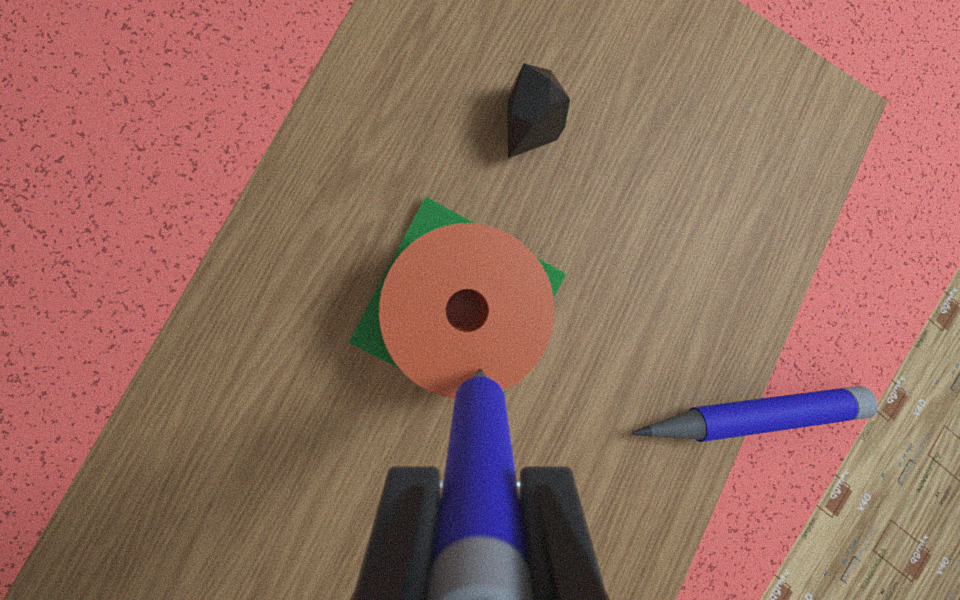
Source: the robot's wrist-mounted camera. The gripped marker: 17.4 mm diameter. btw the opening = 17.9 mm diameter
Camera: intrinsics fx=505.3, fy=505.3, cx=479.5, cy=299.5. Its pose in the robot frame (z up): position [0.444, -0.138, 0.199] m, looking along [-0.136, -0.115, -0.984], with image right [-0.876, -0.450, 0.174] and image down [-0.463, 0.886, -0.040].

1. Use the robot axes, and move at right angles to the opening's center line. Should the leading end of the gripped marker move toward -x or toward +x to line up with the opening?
+x
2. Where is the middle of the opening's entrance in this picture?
(467, 310)
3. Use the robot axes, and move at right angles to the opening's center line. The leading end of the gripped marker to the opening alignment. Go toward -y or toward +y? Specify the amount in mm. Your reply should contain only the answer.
19.5 mm -y
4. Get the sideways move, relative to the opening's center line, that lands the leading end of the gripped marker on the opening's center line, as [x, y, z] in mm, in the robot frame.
[16.2, -19.5, 1.6]
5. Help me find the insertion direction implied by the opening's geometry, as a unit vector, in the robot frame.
[0.00, -0.08, -1.00]
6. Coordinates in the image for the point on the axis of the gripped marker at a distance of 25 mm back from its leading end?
(479, 391)
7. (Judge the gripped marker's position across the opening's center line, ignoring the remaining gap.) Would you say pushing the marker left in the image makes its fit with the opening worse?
No
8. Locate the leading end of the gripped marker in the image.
(479, 370)
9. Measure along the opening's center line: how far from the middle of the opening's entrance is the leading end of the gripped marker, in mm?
Hard to tell from nearly end-on: probably 0 to 19 mm. A look from the side would help.
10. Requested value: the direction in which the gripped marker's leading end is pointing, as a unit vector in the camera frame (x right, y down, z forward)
[0.00, -0.16, 0.99]
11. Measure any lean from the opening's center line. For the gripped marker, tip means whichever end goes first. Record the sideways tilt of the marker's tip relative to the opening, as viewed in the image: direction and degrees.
Right, 8°
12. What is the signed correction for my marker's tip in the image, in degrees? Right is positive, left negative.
-8°
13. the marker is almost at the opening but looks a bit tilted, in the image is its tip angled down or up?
its tip is angled up.
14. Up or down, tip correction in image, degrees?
Down 7°
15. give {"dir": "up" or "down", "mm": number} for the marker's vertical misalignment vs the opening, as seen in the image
{"dir": "down", "mm": 24.9}
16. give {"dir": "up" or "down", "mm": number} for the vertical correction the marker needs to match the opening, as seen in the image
{"dir": "up", "mm": 24.9}
